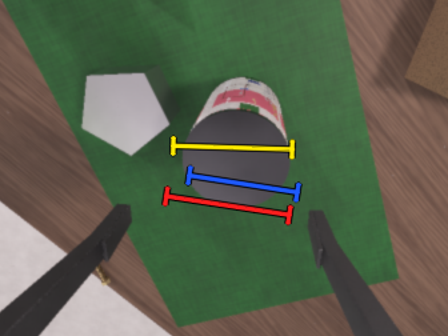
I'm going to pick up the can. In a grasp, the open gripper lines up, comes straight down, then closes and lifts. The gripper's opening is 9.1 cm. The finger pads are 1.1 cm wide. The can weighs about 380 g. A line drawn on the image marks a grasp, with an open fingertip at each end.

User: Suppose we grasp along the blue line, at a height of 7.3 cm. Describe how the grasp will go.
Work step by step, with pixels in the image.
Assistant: Open fingertips: [189, 175] and [297, 192]
Way in: clear.
The fingers overlap it by 3.7 cm from their tips.
They meet a corner or a slope.
That's too steep for friction to hold.
Answer: It slips out as the fingers close.
